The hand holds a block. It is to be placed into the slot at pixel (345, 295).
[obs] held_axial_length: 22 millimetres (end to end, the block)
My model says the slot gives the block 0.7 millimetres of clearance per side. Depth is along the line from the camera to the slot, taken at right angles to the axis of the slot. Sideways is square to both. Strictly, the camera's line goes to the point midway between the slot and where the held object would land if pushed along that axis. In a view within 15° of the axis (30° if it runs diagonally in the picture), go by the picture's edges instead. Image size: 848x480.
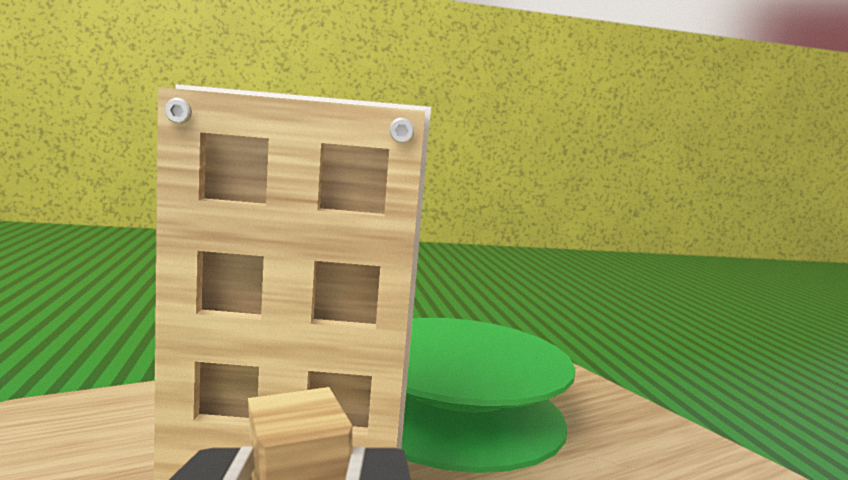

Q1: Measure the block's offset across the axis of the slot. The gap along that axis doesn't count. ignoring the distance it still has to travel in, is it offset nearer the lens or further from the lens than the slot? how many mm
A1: further from the lens, 18.0 mm
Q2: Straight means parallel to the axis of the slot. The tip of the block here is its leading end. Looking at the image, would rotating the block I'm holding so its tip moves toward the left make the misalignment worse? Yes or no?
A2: Yes
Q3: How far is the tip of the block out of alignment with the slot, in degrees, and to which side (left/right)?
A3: 17 degrees, left
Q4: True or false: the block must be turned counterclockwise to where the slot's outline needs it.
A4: False
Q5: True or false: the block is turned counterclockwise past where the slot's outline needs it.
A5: True
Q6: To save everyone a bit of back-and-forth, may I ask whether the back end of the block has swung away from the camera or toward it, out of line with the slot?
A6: Toward
